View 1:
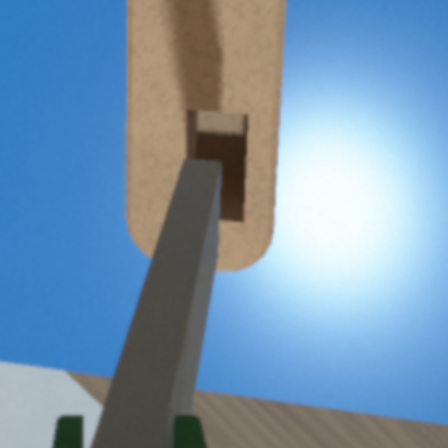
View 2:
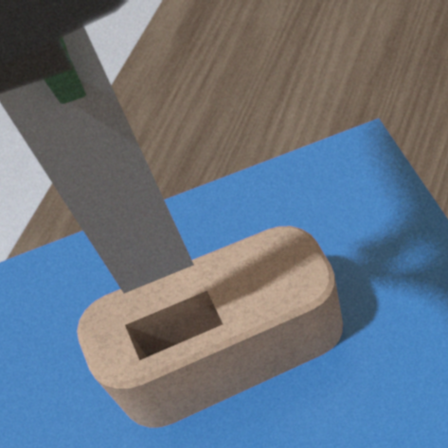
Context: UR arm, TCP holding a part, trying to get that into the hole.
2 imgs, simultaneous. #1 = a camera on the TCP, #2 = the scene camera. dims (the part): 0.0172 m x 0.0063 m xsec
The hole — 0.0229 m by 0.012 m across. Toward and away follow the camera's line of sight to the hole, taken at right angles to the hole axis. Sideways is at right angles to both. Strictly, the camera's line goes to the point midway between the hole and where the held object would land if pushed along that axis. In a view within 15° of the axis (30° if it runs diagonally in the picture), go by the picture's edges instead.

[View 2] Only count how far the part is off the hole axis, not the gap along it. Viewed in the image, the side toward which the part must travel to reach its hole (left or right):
Left

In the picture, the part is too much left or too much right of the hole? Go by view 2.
Too much right

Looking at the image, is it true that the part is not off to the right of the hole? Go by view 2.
No
